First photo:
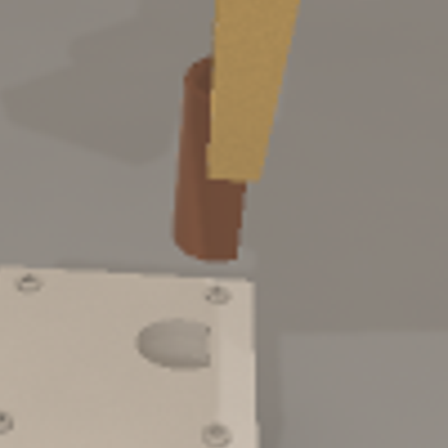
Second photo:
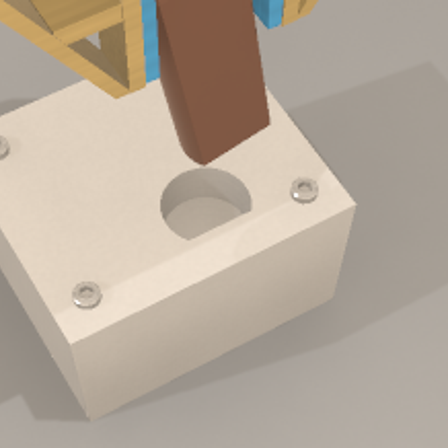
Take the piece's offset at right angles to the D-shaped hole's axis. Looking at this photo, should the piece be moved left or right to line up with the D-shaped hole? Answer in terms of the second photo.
It should be moved left.
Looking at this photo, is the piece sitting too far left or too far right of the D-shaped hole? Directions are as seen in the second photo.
It's sitting too far right.
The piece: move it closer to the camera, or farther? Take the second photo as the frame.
Farther
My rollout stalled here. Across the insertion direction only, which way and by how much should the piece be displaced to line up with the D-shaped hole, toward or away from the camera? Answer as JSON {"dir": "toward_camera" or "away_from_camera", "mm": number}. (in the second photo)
{"dir": "away_from_camera", "mm": 2.7}
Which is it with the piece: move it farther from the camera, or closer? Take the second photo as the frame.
Move it farther from the camera, 2.7 mm.
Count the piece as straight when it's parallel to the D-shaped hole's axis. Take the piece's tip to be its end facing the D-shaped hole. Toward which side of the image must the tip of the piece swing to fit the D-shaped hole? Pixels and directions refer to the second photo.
Left
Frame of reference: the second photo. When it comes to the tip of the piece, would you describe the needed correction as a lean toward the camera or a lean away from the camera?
Toward
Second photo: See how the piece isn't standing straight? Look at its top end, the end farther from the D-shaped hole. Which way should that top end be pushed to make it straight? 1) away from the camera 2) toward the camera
1
